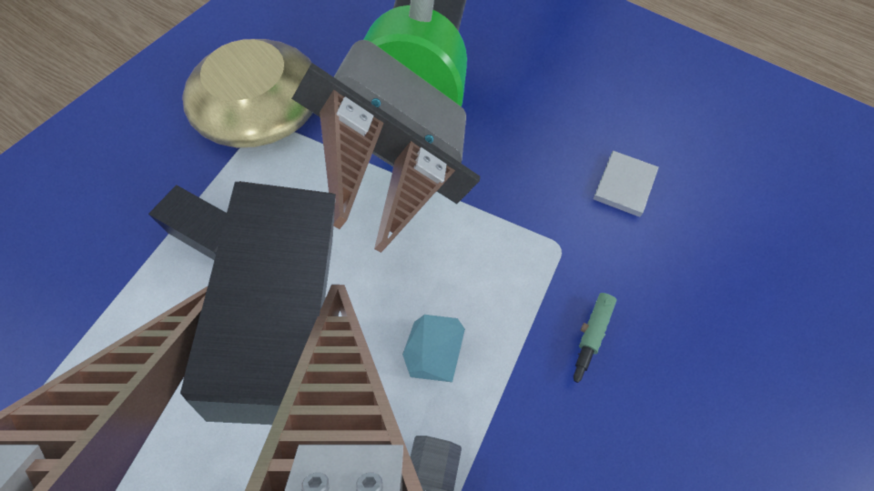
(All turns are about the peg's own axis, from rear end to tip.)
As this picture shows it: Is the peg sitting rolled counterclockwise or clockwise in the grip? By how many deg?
clockwise, 12°
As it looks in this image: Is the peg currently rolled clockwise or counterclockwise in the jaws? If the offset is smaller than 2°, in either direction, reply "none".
clockwise
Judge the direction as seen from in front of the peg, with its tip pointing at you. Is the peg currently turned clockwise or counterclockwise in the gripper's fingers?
counterclockwise
